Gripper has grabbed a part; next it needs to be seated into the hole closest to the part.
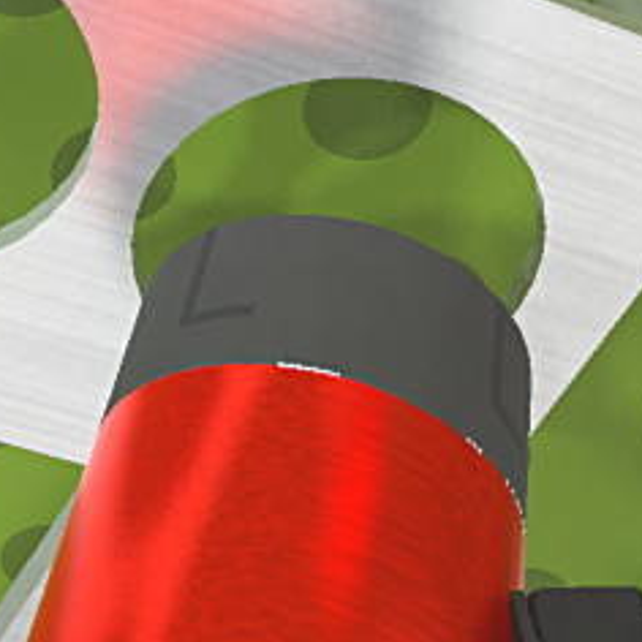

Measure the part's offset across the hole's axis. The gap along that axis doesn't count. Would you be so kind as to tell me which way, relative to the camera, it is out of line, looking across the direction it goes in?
Away from the camera

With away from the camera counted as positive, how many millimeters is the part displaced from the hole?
5.3 mm

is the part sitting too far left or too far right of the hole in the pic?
too far left

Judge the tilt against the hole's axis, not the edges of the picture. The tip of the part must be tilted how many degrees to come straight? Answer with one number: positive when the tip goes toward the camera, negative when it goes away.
-4°

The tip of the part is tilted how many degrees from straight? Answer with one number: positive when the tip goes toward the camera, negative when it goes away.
+4°

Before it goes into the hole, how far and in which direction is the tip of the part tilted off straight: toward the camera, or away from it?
4° toward the camera

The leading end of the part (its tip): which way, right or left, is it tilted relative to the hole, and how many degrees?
Right, 15°
